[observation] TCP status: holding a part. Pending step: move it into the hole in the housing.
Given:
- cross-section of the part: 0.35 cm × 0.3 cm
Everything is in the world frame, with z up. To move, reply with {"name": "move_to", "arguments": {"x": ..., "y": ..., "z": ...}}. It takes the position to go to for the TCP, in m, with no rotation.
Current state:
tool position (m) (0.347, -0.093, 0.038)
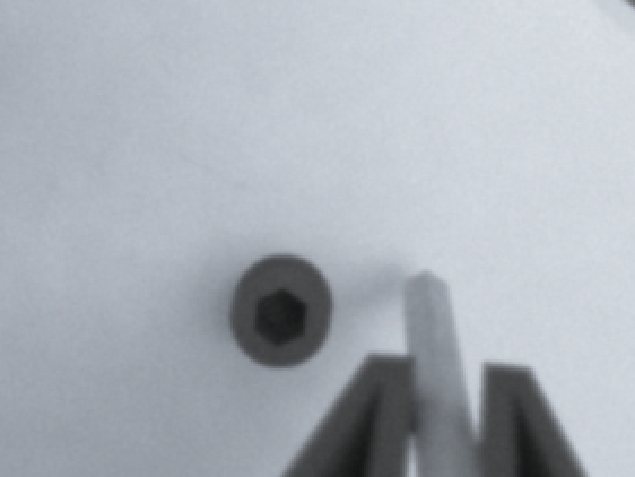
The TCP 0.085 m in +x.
{"name": "move_to", "arguments": {"x": 0.432, "y": -0.093, "z": 0.038}}
